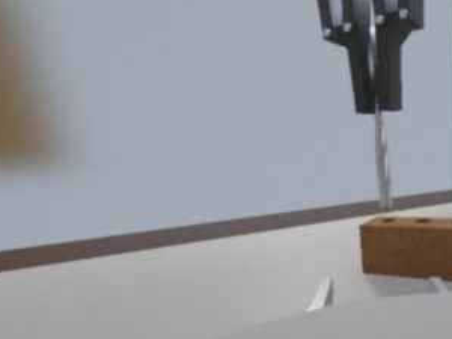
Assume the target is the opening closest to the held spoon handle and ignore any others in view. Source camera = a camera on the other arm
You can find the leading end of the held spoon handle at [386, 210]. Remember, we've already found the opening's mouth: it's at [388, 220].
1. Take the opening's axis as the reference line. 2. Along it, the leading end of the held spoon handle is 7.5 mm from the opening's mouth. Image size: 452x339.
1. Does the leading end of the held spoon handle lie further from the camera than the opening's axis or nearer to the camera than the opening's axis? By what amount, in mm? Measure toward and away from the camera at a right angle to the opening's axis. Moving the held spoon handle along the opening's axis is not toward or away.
Hard to tell from this view: somewhere between 20.0 mm nearer and 3.0 mm further. A closer look or another angle would help.
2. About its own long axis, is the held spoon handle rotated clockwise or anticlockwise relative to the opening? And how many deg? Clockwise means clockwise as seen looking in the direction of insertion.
Unclear from this view: somewhere between 4 degrees anticlockwise and 45 degrees anticlockwise. A closer look or another angle would help.
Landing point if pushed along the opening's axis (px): [387, 220]
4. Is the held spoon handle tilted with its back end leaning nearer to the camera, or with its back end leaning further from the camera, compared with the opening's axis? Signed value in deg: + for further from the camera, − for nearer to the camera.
+1
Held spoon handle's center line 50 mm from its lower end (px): [380, 137]
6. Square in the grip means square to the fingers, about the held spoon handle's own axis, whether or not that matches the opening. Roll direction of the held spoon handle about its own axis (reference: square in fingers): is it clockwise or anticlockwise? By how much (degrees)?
Hard to tell from this view: probably between 19 degrees clockwise and 23 degrees anticlockwise. A closer look or another angle would help.
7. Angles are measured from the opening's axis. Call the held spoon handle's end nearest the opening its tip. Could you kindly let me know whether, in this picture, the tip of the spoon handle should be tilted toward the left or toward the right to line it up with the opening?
The tip should be tilted toward the left.
